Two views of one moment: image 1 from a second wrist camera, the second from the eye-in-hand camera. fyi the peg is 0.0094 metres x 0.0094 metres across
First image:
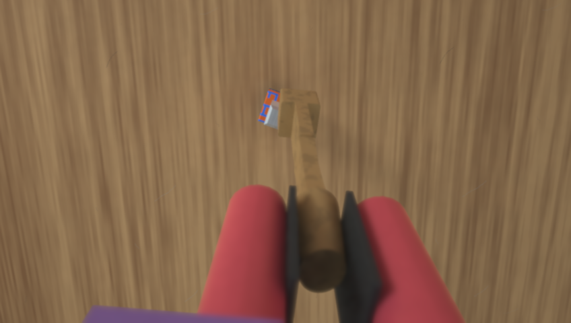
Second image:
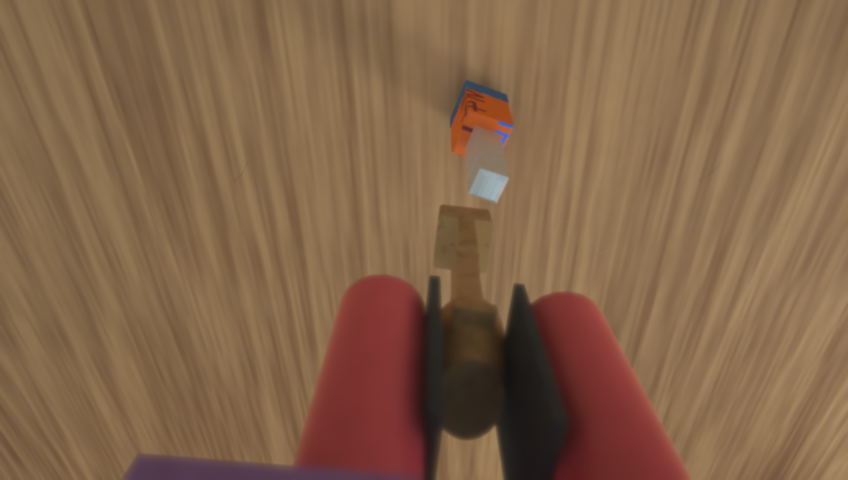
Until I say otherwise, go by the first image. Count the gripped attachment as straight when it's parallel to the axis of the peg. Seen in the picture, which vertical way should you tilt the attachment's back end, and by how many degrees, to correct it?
Up, 17.9°
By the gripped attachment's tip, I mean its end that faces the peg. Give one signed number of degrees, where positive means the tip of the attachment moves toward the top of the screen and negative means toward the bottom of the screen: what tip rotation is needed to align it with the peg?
-17.9
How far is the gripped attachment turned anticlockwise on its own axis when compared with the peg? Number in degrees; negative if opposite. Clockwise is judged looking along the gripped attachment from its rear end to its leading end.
14.1
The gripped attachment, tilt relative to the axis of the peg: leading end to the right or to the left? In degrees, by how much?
left, 1.4°
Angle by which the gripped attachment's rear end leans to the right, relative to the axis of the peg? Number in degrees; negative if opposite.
1.4
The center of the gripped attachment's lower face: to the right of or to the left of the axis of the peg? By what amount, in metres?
right, 0.008 m
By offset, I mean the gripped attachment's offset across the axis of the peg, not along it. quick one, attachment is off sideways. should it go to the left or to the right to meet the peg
to the left
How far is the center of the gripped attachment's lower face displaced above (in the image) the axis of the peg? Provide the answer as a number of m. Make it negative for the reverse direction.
0.006
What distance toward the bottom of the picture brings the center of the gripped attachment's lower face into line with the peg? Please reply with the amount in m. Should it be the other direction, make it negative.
0.006
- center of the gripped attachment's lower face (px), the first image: (296,106)
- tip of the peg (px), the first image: (277,118)
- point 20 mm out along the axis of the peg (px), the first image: (276,124)
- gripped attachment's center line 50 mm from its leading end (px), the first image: (307,173)
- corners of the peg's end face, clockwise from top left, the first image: (272,108), (287,113), (281,128), (267,123)
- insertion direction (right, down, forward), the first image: [-0.01, -0.22, 0.98]
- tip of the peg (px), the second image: (488,188)
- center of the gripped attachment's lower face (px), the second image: (462,231)
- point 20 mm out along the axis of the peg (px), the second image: (493,224)
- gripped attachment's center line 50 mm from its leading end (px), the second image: (464,297)
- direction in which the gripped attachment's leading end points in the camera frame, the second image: [0.05, -0.28, 0.96]
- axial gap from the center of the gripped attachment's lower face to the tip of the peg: 0.014 m
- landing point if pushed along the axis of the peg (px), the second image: (460,206)
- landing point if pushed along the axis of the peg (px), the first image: (295,103)
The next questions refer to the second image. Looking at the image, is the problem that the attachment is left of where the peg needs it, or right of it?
It's left of it.
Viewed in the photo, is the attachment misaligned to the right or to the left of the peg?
Left
